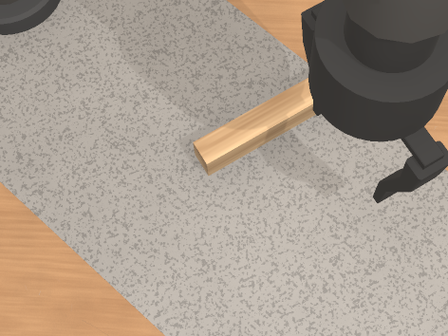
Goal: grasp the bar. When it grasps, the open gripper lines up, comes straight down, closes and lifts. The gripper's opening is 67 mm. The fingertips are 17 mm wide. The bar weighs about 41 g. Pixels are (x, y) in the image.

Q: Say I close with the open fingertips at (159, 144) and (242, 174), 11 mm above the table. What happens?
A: It slips out as the fingers close.
